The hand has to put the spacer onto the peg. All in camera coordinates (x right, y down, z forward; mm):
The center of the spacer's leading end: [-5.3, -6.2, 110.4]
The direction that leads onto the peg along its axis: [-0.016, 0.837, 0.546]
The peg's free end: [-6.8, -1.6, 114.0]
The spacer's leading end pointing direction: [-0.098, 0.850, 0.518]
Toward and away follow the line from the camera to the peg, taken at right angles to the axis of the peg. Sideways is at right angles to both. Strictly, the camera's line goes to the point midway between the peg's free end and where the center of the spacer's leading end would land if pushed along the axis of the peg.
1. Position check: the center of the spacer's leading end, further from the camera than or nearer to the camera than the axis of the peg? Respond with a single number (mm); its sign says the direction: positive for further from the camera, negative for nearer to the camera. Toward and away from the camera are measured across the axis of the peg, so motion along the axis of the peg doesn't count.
-1
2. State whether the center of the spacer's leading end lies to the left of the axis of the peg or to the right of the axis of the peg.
right
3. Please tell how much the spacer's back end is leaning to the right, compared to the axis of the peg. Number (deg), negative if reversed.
5
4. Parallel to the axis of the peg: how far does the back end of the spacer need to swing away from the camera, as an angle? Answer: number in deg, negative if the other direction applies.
-2
